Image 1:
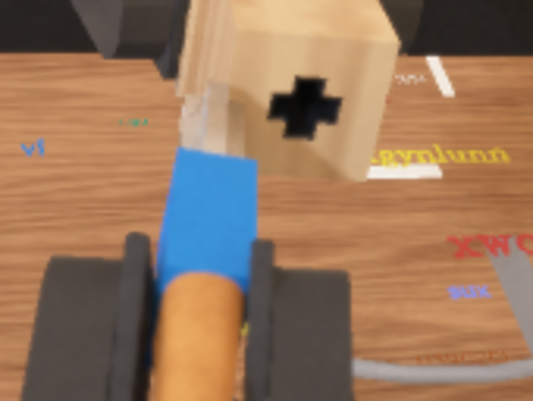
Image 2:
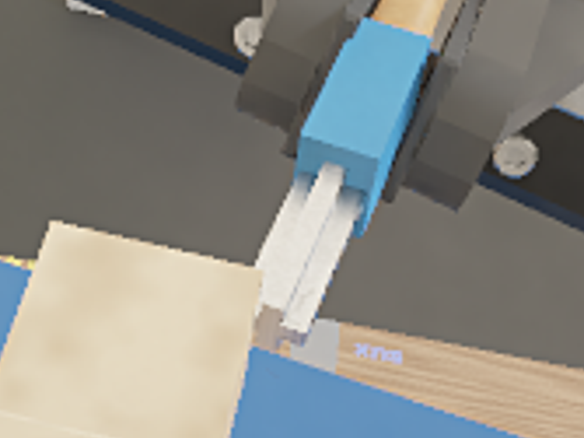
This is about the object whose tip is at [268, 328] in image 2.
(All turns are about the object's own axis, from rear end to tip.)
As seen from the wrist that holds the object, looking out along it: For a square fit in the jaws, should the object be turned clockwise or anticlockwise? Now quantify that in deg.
anticlockwise, 8.8 degrees
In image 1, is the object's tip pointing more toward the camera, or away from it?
away
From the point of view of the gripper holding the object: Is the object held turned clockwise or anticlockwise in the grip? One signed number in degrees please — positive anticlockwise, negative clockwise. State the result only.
-8.8
